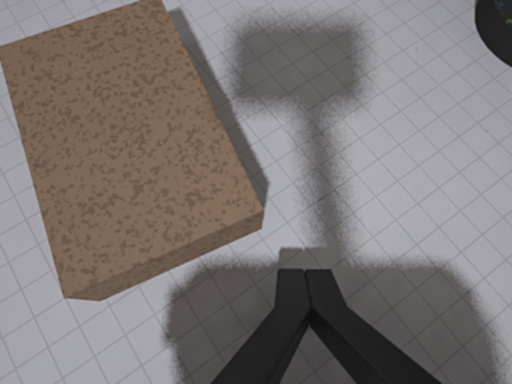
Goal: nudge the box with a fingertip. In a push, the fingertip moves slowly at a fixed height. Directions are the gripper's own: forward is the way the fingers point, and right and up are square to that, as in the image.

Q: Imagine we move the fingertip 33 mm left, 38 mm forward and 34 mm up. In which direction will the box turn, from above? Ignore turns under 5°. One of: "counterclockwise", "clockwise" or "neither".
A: counterclockwise

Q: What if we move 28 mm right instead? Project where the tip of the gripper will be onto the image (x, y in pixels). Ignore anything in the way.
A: (380, 279)

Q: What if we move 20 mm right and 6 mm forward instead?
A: (353, 268)

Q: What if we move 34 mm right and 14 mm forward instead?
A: (384, 255)
